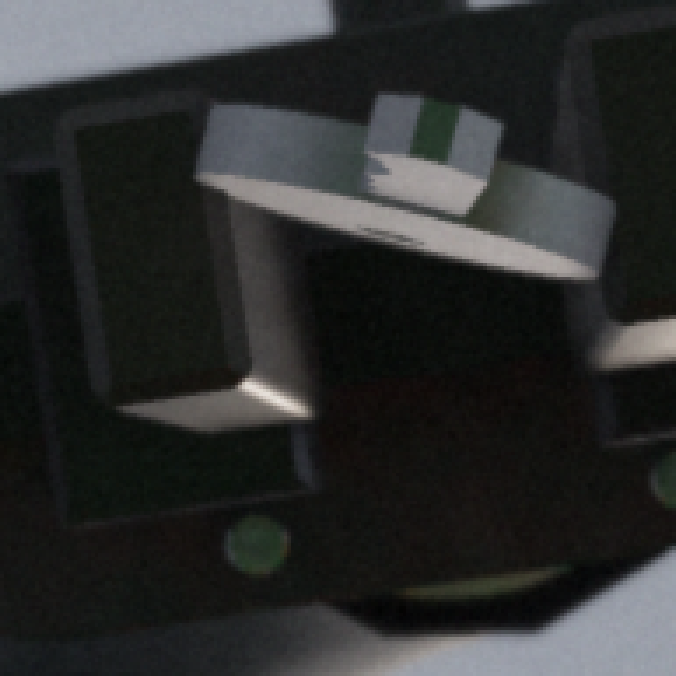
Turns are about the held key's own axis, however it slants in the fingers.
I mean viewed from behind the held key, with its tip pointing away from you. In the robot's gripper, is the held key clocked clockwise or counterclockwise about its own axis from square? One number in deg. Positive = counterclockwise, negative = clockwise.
23
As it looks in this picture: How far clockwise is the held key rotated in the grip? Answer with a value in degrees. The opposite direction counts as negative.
23
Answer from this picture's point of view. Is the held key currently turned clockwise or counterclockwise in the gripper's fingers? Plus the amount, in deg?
clockwise, 23°
